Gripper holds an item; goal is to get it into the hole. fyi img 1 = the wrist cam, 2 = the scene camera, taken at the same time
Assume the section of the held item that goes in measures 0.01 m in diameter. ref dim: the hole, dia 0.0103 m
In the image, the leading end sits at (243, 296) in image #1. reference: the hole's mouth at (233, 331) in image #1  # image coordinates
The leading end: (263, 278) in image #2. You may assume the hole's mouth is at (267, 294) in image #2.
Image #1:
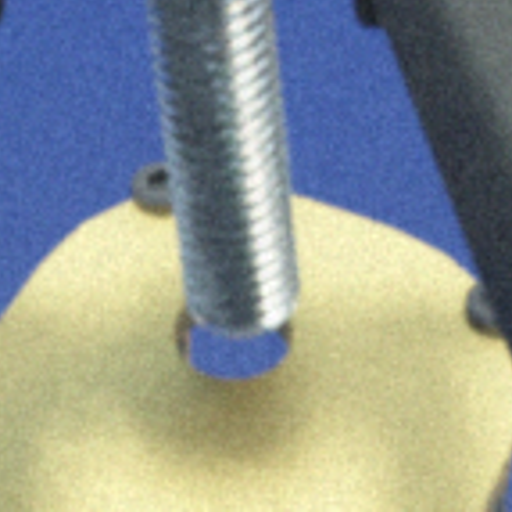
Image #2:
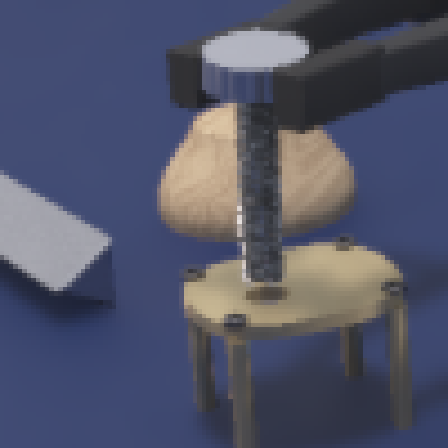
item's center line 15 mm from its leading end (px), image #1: (226, 155)
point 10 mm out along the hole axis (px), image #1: (234, 242)
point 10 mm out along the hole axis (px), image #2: (263, 253)
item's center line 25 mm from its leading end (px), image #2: (259, 178)
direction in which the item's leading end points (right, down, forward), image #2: [0.02, 0.91, 0.41]
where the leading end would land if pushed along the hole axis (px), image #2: (264, 293)
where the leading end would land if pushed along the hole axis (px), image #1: (242, 331)

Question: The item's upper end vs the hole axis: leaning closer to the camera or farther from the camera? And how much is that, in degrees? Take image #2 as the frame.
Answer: 5° closer

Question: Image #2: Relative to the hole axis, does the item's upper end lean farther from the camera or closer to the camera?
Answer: closer

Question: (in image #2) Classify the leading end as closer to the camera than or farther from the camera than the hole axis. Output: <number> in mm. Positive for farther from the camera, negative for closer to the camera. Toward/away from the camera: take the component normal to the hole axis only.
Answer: +1

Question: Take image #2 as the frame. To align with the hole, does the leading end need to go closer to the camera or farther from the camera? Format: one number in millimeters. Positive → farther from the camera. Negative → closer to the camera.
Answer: -1

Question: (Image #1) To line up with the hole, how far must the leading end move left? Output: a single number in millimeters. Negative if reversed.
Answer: +1

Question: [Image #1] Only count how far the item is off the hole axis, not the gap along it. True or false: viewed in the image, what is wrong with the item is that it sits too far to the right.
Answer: True
